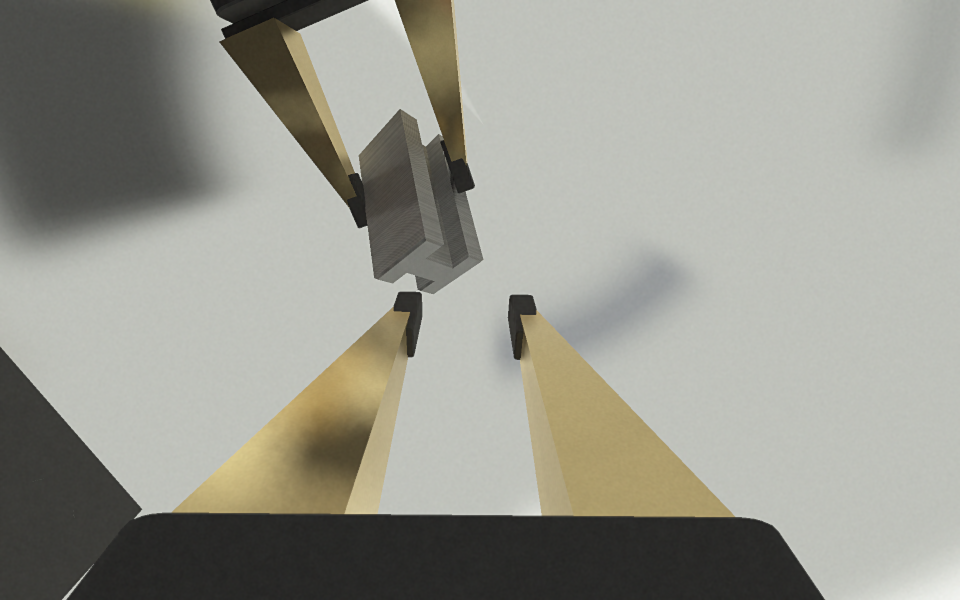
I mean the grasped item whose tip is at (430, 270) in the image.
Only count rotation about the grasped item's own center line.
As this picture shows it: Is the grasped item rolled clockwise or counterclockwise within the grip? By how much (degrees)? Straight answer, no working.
29° counterclockwise
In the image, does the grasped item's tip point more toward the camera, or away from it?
toward
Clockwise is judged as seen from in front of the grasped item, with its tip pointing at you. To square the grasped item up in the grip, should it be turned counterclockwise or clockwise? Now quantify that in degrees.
29° clockwise
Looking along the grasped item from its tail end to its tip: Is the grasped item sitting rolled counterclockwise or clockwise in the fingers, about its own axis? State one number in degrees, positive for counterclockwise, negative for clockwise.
-29
